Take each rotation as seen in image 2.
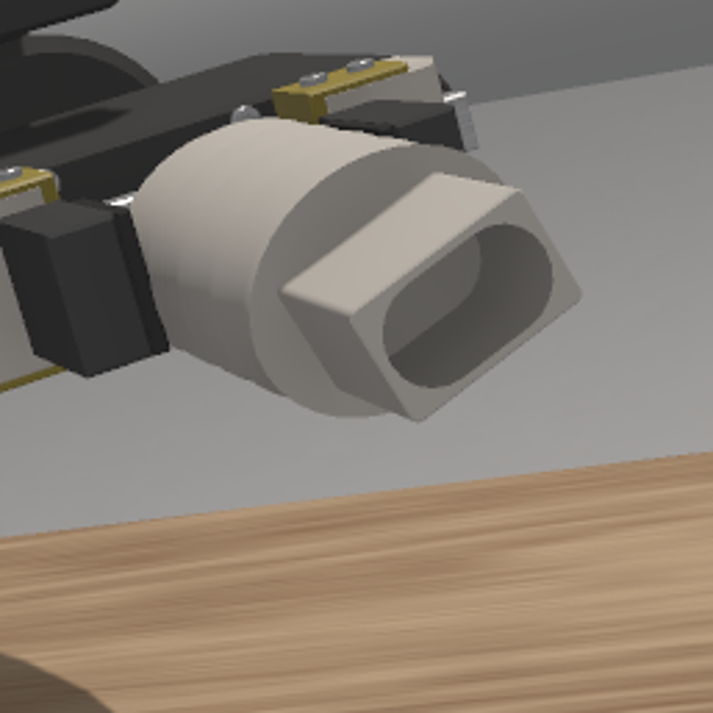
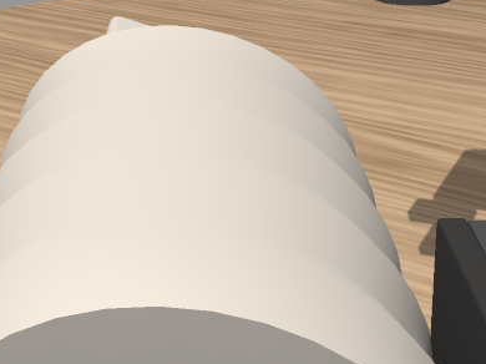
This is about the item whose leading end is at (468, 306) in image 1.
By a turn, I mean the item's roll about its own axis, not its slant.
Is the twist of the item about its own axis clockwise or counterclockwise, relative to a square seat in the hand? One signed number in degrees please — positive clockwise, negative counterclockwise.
18
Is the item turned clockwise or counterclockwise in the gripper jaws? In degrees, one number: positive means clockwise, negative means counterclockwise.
18
